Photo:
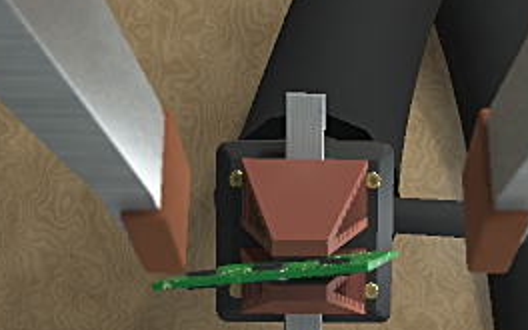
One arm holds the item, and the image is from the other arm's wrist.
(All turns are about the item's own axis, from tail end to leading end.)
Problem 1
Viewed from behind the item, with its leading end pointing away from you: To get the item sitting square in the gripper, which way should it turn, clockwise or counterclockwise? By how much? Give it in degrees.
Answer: counterclockwise, 7 degrees
